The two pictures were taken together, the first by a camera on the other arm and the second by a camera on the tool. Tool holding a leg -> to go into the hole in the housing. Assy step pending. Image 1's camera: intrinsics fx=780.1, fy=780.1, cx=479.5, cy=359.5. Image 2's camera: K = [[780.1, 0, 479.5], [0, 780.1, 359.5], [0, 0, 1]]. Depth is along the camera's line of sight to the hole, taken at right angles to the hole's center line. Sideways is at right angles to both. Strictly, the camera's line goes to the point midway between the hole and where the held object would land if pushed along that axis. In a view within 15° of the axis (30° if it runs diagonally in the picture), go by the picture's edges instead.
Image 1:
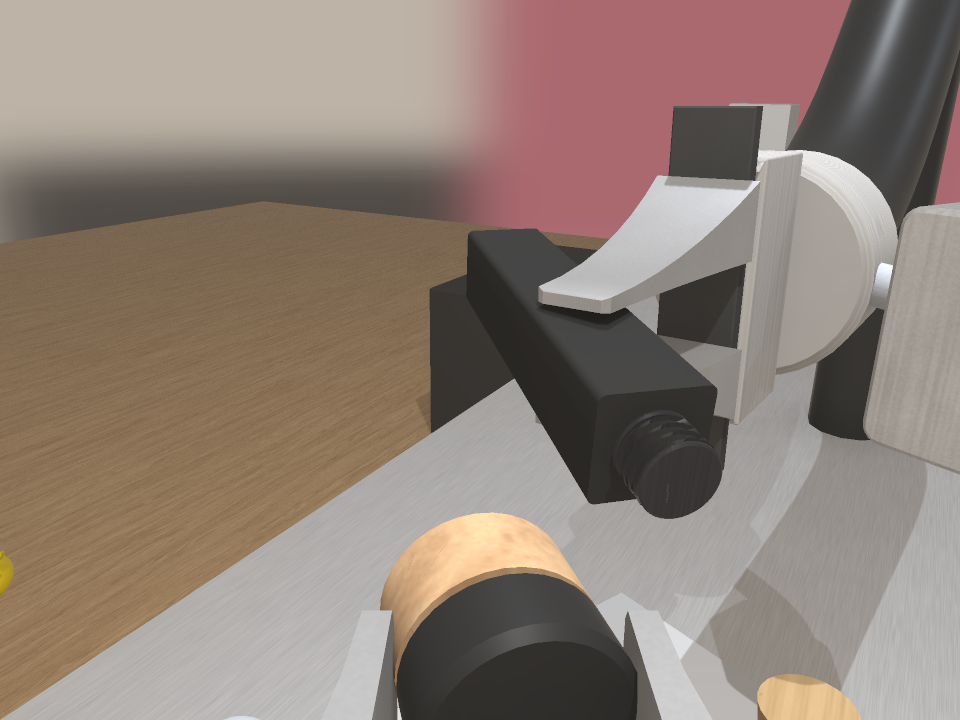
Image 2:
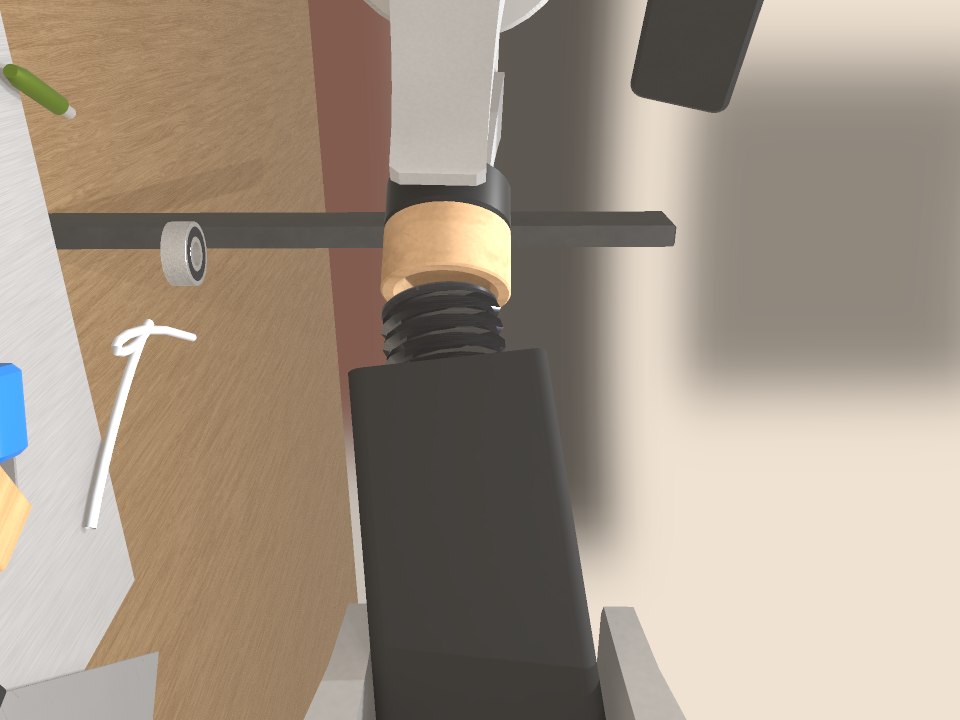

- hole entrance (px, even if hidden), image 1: (475, 597)
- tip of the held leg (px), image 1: (682, 483)
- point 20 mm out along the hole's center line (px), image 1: (443, 521)
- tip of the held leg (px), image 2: (439, 306)
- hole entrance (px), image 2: (445, 294)
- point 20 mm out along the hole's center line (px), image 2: (443, 394)
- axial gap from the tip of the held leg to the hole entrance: 21.6 mm
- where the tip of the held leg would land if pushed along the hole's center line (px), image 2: (443, 168)
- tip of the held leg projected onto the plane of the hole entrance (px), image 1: (756, 551)
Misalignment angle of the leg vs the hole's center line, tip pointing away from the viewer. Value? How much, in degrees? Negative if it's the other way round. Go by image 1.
6.3
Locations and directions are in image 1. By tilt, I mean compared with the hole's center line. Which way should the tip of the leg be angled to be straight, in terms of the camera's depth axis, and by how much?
Toward the camera, 6.3°
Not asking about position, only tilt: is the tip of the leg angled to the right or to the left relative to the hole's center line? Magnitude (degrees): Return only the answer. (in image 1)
left, 4.7°
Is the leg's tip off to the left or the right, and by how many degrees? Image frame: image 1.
The left, 4.7°
